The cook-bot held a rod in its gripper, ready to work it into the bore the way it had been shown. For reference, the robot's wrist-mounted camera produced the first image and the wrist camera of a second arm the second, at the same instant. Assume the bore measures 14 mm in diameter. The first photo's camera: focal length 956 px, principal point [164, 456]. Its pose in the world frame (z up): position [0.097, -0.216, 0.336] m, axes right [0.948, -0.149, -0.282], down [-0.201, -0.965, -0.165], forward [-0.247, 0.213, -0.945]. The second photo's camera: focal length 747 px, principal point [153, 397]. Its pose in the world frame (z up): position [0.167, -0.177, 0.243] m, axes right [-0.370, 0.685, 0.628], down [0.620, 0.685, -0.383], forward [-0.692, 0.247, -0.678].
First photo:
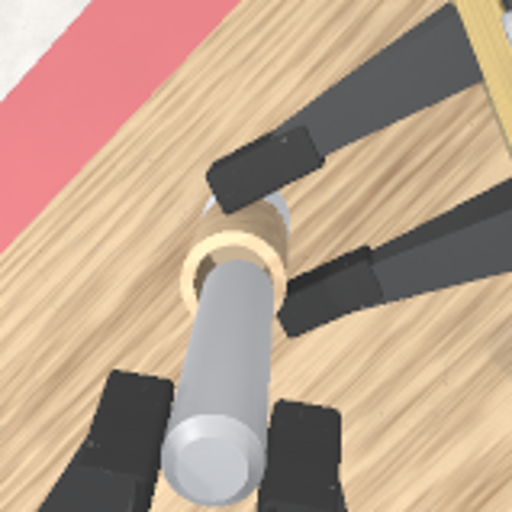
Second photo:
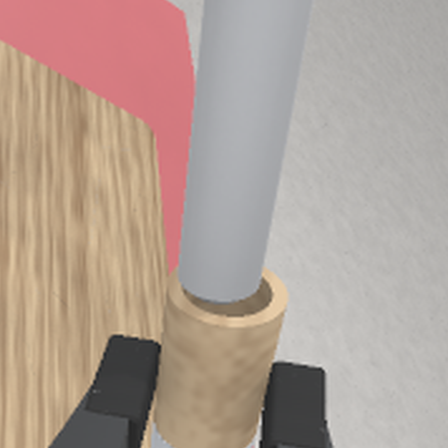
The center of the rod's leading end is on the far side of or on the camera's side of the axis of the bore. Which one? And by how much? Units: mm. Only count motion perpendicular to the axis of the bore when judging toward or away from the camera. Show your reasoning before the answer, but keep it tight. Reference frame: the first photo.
The first photo: tip at [238, 291], bore at [233, 284]
The second photo: tip at [217, 287], bore at [227, 289]
Let g be the gap along the axis, d the offset away from the first photo's camera, and s the offset to the right in the first photo
s ≈ 1.2 mm
In the first photo it looks 1.0 mm out along the axis: 0.31 g + 0.95 d - 0.01 s = 1.0
In the second photo it looks 0.0 mm out along the axis: 0.83 g + 0.35 d - 0.44 s = 0.0
Solving: g = 0.2 mm, d = 1.0 mm
Answer: Far side, 1.0 mm
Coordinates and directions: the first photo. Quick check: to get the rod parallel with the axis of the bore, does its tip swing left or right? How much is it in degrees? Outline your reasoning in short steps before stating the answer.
Tip at [238, 291]
50 mm back along its center line: [219, 414]
If it were straight, that would be at [214, 413]
The difference has a component of 5.2 px right
At about 7.65 px/mm, that's 5.2 / 7.65 = 0.7 mm
Its back end leans asin(0.7 / 50) = 1° that way, so its tip points left
Answer: Right, 1 degree
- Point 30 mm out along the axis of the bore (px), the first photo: [219, 347]
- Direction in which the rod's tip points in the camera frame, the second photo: [-0.06, 0.72, 0.69]
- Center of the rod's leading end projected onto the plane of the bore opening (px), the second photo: [217, 288]
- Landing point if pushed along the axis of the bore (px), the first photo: [238, 291]
